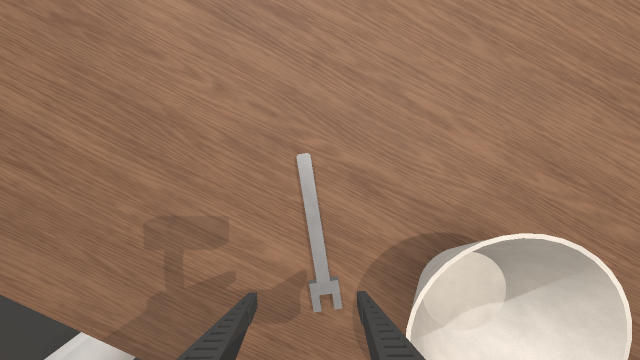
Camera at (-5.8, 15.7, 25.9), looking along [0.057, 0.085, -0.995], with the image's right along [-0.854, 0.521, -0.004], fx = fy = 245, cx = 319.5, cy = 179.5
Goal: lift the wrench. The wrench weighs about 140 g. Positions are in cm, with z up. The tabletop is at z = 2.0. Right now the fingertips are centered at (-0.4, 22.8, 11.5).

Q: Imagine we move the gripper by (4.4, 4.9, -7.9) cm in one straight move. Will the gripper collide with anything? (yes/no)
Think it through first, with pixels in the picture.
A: Path of the gripper's tip: (307, 299) to (299, 314)
Height above the table: 9.5 cm to 1.5 cm
Nothing is in the way.
Answer: no

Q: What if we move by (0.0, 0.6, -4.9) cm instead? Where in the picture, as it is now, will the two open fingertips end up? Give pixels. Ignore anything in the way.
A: (276, 270) and (351, 269)

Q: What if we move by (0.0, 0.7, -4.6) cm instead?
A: (276, 273) and (353, 272)

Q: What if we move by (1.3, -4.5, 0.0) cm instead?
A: (199, 250) and (300, 249)

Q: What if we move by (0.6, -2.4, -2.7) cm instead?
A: (242, 255) and (328, 253)
